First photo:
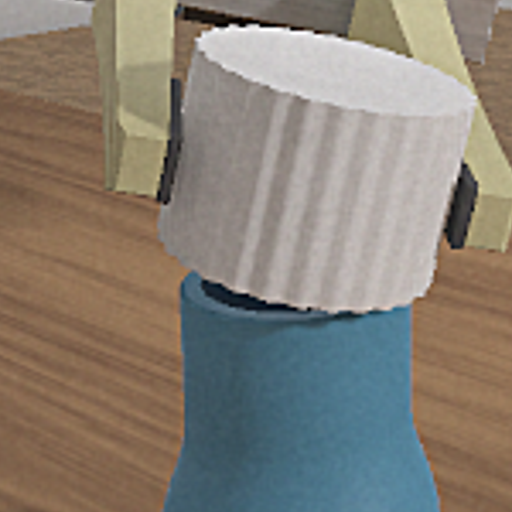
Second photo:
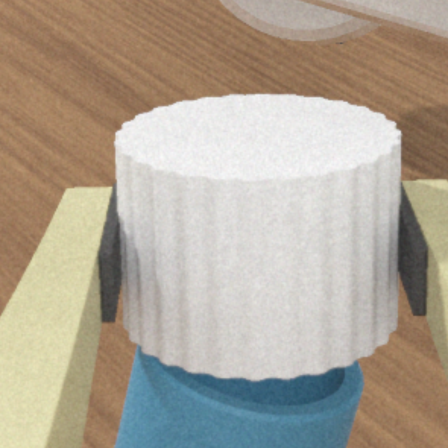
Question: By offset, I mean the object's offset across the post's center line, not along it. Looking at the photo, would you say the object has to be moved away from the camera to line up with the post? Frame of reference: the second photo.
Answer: No
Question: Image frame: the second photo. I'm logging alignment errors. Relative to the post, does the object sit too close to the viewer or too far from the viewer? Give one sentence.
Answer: It sits too far from the viewer.
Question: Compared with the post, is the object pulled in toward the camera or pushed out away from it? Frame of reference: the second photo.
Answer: Pushed out
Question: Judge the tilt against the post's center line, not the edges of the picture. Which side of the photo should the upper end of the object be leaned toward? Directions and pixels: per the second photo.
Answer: The right.
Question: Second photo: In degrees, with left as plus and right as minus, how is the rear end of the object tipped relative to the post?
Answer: +14°
